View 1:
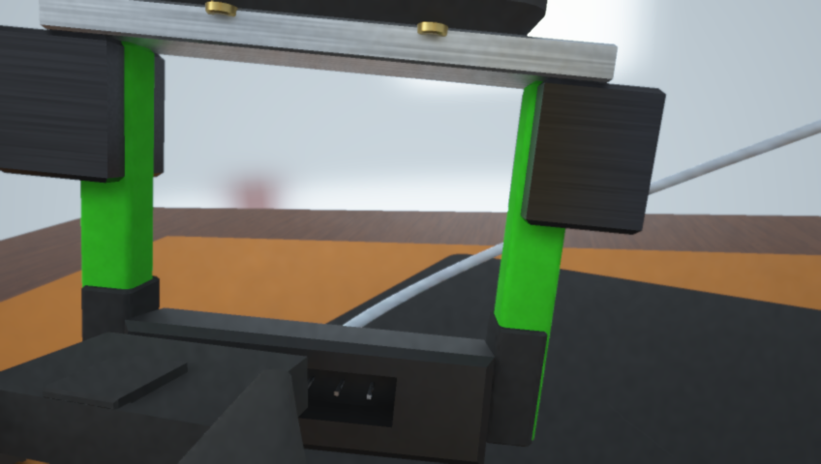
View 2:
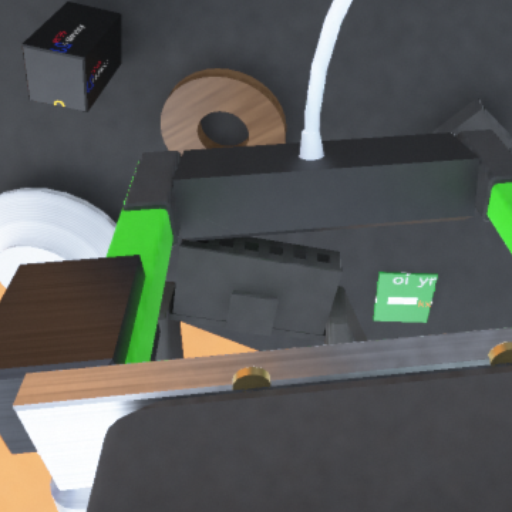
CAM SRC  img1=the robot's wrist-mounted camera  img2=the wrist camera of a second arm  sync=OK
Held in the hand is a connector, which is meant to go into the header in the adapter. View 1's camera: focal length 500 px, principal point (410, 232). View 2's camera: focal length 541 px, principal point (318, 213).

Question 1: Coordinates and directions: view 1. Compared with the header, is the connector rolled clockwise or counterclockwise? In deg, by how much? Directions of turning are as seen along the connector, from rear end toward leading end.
Counterclockwise, 4°
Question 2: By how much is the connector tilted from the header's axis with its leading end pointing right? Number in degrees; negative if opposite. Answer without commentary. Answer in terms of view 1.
15
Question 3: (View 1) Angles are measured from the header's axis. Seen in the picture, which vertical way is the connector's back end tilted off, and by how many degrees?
Down, 6°
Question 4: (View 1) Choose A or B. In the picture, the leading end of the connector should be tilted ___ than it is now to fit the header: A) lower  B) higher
A
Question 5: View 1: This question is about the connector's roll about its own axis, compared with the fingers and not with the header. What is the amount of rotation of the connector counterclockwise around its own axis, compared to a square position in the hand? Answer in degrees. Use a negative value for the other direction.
0
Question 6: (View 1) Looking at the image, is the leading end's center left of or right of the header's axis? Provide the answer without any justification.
Left
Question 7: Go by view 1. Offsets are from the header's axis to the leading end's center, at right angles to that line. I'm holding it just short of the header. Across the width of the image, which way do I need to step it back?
To the right.
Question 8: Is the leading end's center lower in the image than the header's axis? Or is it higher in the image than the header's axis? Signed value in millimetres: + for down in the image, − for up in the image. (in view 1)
-5.8
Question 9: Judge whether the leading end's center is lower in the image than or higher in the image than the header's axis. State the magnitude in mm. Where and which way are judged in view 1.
Higher, 5.8 mm
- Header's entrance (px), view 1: (285, 391)
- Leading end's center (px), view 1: (203, 366)
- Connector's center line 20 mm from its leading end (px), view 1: (104, 423)
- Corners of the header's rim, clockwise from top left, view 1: (179, 355), (397, 377), (392, 427), (174, 405)
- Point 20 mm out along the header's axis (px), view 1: (248, 437)
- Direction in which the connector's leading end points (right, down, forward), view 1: [0.26, -0.12, 0.96]
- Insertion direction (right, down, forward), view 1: [0.01, 0.00, 1.00]
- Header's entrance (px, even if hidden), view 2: (314, 216)
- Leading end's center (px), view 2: (263, 248)
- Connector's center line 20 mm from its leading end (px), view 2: (251, 308)
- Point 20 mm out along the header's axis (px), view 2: (317, 284)
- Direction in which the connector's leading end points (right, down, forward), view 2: [0.22, -0.83, -0.52]
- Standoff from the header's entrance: 5.3 mm
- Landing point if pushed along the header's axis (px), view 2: (262, 229)
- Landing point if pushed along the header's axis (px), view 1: (216, 358)
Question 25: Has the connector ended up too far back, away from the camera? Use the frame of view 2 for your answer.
No
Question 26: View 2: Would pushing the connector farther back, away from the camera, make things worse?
No
